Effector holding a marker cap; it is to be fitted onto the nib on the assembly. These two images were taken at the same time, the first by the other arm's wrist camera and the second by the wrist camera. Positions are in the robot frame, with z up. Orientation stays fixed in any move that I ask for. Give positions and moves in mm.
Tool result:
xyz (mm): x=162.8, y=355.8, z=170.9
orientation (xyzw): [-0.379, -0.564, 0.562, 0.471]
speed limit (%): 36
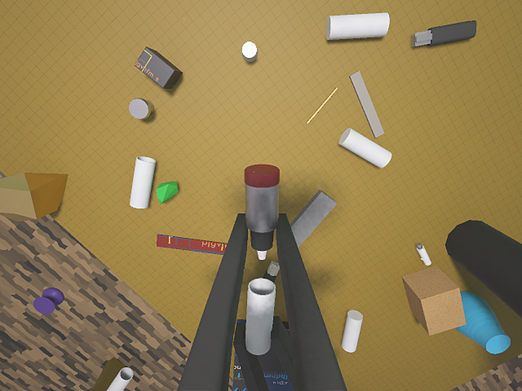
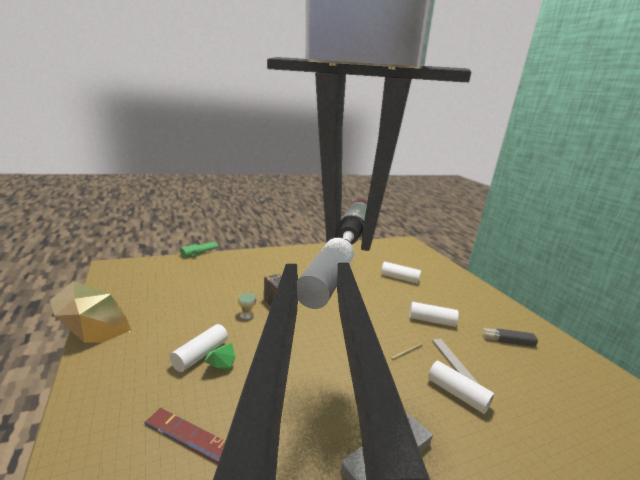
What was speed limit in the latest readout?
36%
